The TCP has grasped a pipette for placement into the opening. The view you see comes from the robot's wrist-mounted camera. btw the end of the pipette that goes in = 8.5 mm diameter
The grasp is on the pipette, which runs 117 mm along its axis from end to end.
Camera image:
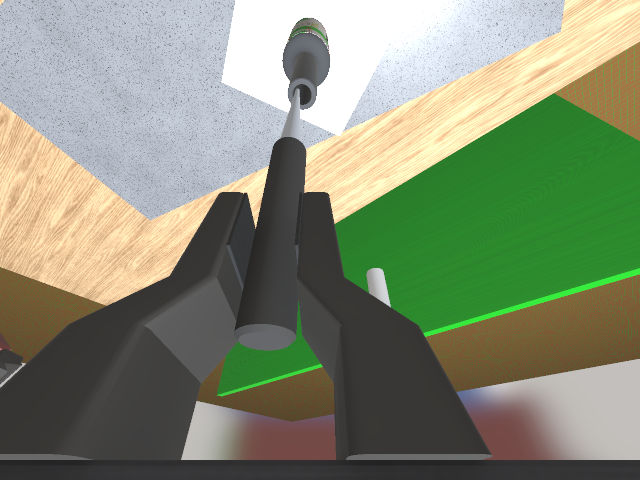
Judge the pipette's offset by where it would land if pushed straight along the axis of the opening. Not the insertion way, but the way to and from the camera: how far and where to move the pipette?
4 mm farther from the camera
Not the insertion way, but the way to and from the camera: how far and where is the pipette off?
4 mm too close to the camera
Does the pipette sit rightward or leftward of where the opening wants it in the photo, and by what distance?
Leftward, 2 mm
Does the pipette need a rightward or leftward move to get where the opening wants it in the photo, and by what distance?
Rightward, 2 mm
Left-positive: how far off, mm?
2 mm
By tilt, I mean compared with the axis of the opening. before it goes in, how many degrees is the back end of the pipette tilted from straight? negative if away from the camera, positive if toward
-3°
